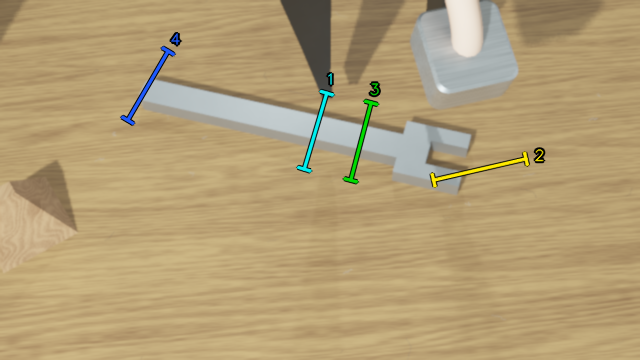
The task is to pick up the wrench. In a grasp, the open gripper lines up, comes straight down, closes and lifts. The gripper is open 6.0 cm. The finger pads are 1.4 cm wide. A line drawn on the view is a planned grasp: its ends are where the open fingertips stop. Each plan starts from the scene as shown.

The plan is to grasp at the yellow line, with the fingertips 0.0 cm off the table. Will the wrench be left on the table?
Yes.

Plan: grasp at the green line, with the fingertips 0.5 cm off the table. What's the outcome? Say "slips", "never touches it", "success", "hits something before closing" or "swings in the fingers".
success

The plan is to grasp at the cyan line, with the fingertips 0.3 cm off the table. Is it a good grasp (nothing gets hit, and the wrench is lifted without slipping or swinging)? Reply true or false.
true
